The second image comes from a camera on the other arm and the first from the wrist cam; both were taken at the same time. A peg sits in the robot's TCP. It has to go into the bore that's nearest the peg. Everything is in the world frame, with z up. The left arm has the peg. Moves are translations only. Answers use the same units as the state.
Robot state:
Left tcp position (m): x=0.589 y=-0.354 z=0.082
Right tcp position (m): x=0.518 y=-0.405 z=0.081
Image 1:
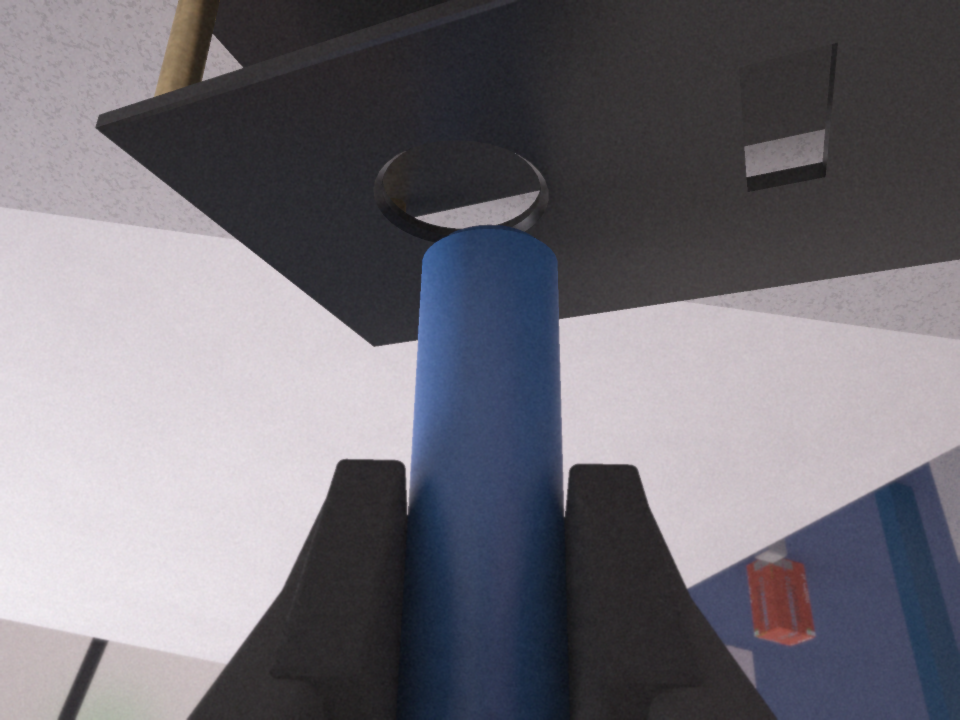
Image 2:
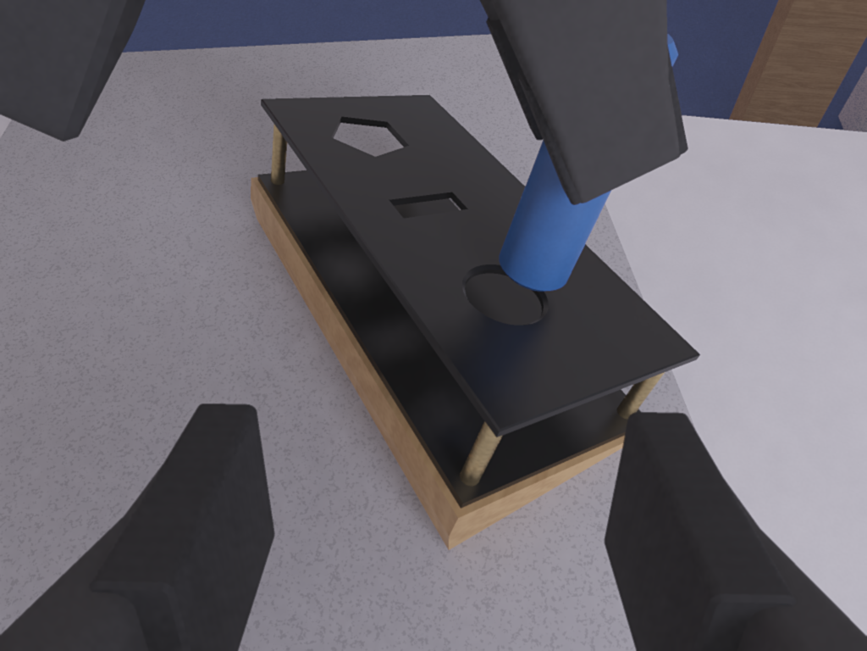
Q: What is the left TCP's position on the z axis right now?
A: 0.082
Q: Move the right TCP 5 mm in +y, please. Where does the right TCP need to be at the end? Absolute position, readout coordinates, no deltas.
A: x=0.518 y=-0.400 z=0.081
